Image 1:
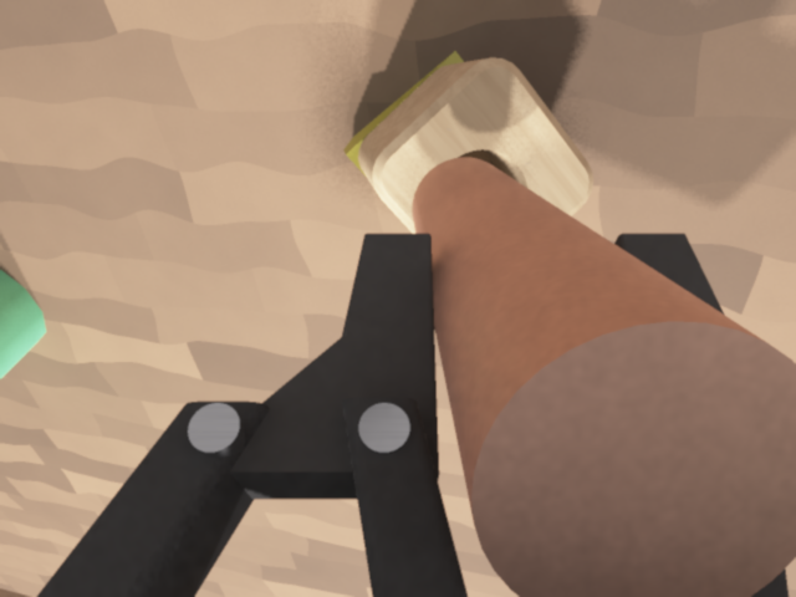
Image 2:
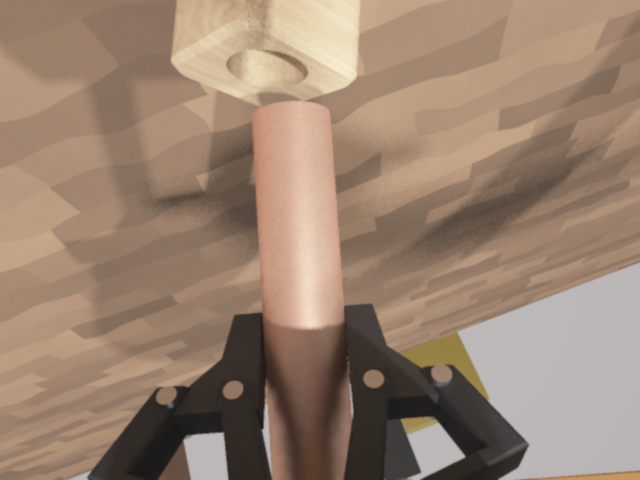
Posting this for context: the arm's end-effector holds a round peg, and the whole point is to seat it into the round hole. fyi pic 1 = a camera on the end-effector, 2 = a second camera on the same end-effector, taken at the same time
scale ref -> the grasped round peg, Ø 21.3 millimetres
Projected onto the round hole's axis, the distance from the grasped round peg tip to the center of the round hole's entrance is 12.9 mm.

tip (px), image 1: (463, 209)
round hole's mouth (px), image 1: (481, 199)
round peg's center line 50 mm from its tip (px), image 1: (507, 275)
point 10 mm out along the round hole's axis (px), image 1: (493, 207)
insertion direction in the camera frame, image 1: [-0.14, -0.32, 0.94]
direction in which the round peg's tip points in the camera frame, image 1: [-0.01, -0.31, 0.95]
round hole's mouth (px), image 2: (267, 69)
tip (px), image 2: (291, 116)
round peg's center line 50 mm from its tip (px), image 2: (302, 299)
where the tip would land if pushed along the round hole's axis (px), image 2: (294, 71)
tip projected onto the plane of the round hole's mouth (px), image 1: (449, 198)
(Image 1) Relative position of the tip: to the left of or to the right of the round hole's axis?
left
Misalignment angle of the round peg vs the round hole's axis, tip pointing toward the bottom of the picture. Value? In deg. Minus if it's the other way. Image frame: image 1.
0.9
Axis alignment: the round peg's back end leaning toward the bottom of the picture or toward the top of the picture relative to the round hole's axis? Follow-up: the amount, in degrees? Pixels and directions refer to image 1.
up, 0.9°
